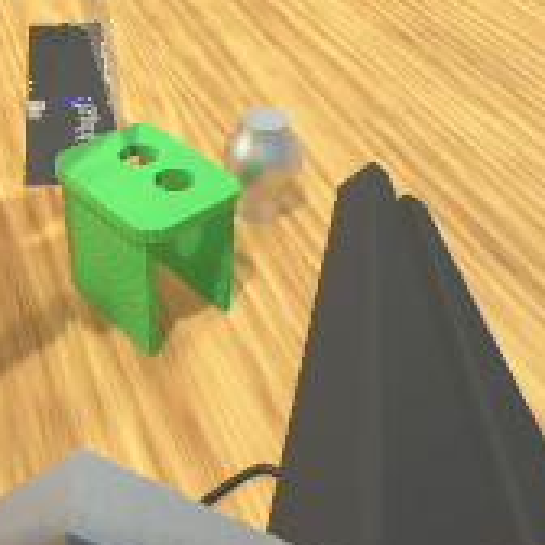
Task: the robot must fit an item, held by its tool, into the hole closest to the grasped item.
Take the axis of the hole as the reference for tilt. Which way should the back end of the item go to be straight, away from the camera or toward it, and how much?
Toward the camera, 10 degrees.
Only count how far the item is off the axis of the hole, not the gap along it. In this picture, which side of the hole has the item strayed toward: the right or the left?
It has strayed toward the left.
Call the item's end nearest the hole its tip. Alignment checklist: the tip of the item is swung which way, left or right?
right
